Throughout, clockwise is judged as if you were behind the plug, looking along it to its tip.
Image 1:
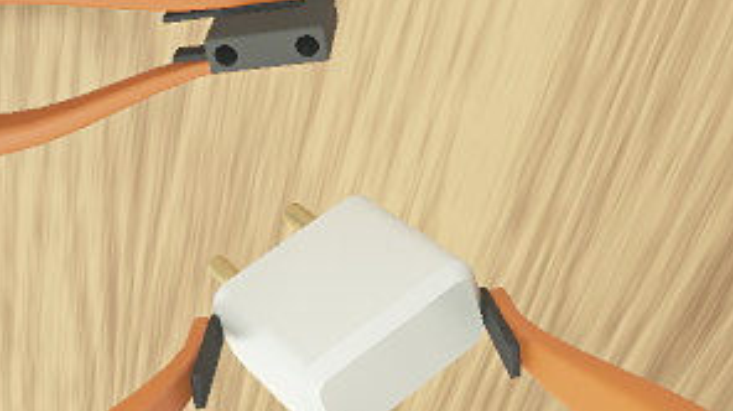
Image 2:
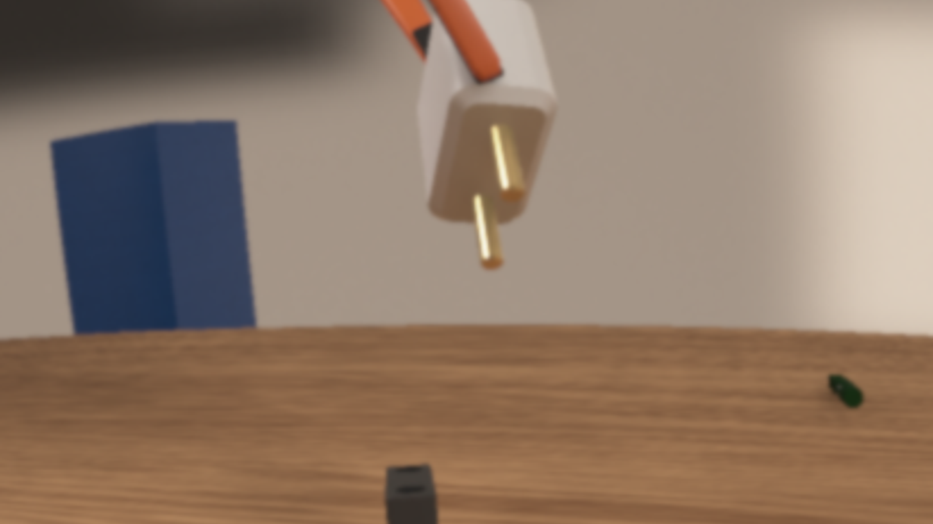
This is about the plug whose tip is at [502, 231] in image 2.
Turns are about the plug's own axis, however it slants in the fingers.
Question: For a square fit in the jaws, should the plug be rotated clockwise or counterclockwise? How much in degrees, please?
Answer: 14.5° clockwise

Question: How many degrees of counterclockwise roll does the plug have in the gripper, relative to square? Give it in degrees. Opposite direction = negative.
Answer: 14.5
